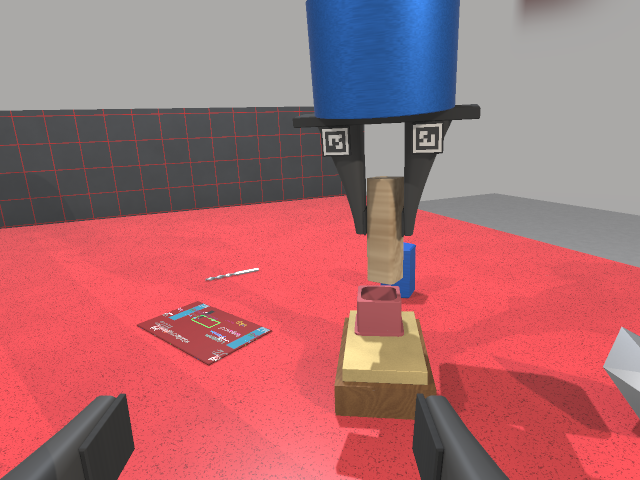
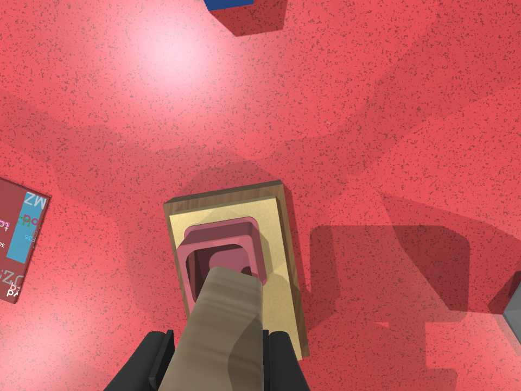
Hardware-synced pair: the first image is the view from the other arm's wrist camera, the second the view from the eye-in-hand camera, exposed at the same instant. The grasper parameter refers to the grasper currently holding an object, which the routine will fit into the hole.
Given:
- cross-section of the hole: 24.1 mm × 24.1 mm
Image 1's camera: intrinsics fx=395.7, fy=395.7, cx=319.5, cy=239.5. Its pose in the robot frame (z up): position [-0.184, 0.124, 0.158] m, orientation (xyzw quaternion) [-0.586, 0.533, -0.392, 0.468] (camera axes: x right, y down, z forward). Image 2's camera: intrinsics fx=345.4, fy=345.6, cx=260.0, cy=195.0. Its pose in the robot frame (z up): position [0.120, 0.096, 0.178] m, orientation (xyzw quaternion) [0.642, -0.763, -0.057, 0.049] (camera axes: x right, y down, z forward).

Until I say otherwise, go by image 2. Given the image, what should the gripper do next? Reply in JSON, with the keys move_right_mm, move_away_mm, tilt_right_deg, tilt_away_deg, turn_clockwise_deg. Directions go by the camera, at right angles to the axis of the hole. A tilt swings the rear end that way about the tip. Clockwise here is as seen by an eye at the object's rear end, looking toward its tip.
{"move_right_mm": -5.3, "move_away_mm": -1.4, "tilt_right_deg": 0, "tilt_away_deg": 1, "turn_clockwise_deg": -27}

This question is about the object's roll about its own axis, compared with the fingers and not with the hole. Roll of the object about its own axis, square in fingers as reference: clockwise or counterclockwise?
Clockwise

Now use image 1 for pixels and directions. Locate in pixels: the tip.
[385, 278]

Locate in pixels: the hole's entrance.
[378, 293]

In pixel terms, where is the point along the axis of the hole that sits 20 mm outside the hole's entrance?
[378, 265]

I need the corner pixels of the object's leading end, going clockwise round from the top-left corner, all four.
[365, 280], [378, 272], [404, 276], [392, 285]

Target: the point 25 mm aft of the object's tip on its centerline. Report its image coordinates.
[385, 242]

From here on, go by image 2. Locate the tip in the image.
[230, 297]

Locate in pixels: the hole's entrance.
[220, 276]

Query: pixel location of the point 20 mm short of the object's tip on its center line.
[224, 325]

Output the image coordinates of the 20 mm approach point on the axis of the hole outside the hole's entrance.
[213, 300]

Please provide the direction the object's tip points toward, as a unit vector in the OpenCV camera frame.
[0.00, -0.13, 0.99]

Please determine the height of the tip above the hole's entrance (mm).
12

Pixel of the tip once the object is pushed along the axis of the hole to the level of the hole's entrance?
[232, 283]

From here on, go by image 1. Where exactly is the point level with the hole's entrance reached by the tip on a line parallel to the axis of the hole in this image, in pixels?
[385, 295]
